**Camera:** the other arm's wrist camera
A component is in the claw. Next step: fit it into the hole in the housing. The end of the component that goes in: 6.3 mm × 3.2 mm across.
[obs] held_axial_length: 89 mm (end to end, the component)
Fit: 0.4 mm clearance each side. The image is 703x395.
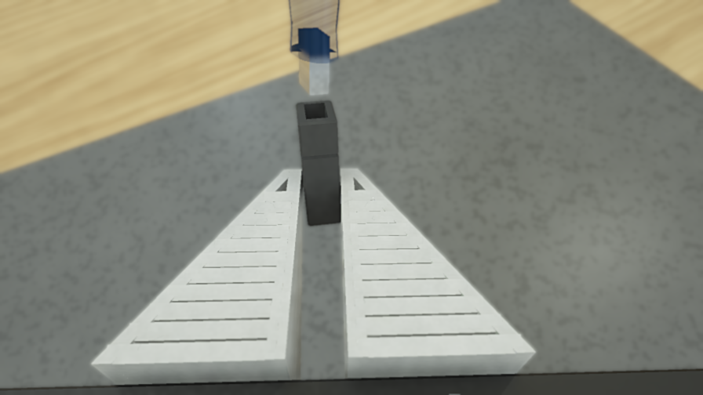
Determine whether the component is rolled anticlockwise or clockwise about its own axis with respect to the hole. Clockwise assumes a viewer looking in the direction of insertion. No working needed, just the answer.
Anticlockwise

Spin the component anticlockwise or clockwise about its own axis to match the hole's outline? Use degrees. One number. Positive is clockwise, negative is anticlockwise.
13

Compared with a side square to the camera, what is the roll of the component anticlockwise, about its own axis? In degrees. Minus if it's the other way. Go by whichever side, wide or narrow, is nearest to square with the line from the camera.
17

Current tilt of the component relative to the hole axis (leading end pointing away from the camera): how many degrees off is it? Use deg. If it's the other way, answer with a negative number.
-2

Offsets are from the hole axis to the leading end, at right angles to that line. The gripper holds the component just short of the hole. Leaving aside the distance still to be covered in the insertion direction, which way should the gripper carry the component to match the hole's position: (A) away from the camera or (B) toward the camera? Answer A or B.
A

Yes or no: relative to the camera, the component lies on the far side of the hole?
No

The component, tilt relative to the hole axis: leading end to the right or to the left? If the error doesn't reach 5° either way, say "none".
none

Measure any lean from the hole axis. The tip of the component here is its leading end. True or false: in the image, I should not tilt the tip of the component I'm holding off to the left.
True
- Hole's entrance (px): [315, 110]
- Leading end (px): [313, 88]
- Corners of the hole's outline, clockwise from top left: [303, 104], [324, 102], [328, 117], [306, 119]
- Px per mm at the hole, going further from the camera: 2.1
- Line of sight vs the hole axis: 67°
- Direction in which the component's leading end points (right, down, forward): [-0.04, 0.85, 0.53]
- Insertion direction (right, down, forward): [0.03, 0.83, 0.56]
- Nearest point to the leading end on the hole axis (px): [312, 68]
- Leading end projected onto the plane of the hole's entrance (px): [316, 134]
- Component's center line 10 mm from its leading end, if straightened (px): [309, 24]
